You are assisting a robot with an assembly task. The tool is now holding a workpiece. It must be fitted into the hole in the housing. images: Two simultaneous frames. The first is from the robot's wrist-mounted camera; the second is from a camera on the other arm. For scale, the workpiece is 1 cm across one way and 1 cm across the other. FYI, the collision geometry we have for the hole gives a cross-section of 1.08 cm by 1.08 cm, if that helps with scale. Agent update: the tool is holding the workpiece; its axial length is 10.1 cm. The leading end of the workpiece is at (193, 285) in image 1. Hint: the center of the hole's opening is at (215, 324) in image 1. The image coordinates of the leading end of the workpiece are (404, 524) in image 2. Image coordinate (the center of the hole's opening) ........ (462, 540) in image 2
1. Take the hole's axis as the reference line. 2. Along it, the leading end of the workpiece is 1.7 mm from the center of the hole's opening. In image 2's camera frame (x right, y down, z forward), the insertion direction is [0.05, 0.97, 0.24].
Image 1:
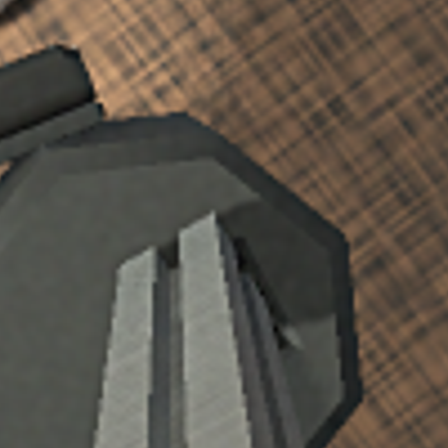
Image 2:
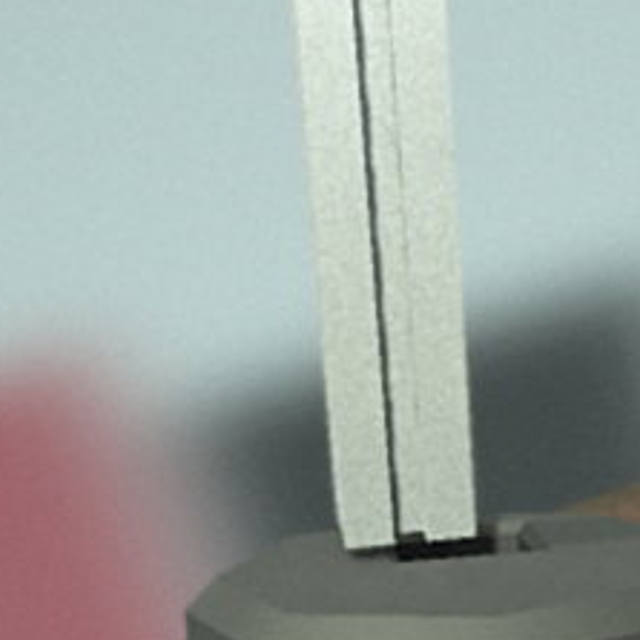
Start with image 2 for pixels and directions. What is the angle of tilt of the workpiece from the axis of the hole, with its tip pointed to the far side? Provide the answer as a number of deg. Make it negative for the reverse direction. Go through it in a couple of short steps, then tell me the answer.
If it were straight, the workpiece would be seen about 79° from end-on
It's seen about 74° from end-on
Its rear end leans 79 - 74 = 5° to the near side, so its tip points to the far side
Answer: +5
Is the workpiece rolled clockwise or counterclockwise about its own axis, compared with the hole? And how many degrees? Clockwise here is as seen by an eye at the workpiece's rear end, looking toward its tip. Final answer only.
Counterclockwise, 1°
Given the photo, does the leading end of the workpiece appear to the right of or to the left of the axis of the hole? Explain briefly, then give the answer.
Tip at (404, 524), hole at (462, 540)
Gap along the axis ≈ 1.7 mm
Pushed straight in, it lands at (405, 545)
Its miss has a component of 57.1 px left
Scale that way ≈ 12.43 px/mm
Offset = 57.1 / 12.43 = 4.6 mm
Answer: Left
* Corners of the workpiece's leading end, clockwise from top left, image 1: (120, 265), (213, 212), (266, 304), (173, 357)
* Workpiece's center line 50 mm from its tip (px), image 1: (202, 406)
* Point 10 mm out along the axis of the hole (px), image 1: (227, 341)
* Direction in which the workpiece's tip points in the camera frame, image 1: [-0.03, -0.18, 0.98]
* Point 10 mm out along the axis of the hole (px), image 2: (454, 417)
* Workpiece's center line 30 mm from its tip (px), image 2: (374, 128)
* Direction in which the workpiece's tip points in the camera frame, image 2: [0.05, 0.95, 0.32]
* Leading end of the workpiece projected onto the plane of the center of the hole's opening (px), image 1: (192, 282)
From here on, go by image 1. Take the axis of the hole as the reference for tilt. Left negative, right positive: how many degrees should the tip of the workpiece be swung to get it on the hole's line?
-5°
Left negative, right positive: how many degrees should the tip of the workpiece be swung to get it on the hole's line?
-5°
